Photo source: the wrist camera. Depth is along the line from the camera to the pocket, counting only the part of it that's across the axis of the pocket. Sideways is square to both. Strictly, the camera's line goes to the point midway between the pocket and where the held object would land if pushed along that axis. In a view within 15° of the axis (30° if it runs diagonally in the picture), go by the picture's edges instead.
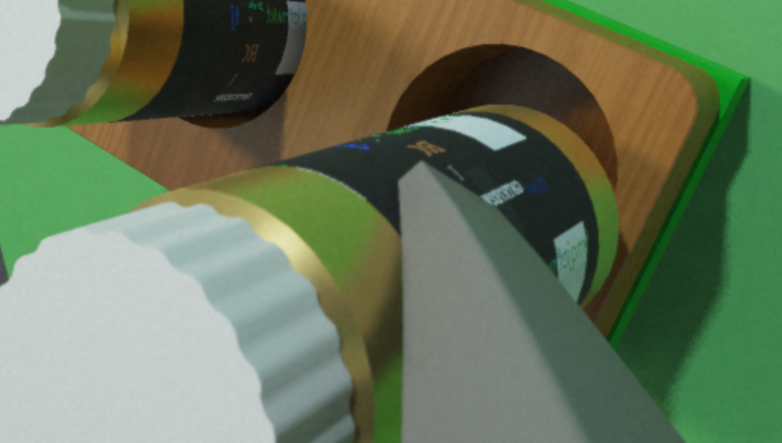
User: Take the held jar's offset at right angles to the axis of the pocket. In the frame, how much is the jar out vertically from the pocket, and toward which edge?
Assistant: 8.9 mm, toward the bottom edge
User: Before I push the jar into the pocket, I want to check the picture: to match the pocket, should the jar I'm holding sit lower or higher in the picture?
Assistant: higher
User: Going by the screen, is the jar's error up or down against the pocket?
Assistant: The error is down on the screen.
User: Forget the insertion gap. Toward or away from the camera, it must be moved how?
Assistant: Away from the camera
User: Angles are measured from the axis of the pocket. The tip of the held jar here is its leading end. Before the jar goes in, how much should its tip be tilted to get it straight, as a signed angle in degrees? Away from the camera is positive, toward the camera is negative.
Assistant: +6°
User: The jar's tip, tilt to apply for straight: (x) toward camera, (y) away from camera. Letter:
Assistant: y
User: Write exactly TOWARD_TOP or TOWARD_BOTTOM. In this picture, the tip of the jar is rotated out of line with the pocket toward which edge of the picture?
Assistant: TOWARD_TOP
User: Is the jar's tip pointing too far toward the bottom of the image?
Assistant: No
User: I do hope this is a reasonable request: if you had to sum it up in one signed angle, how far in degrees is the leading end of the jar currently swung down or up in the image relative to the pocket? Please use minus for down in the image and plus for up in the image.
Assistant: +2°
